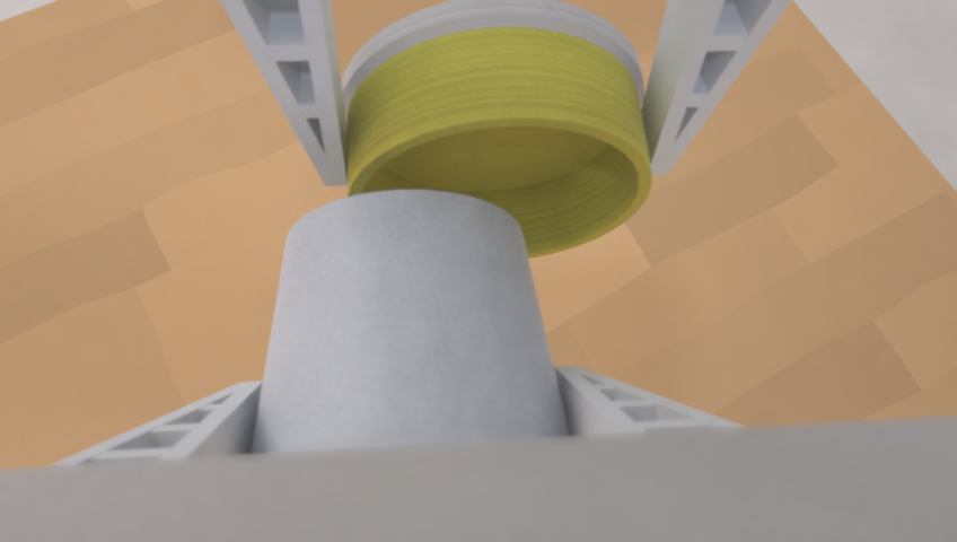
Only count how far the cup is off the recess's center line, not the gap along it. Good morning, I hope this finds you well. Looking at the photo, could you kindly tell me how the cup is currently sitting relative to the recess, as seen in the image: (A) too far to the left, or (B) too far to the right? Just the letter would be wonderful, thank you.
A
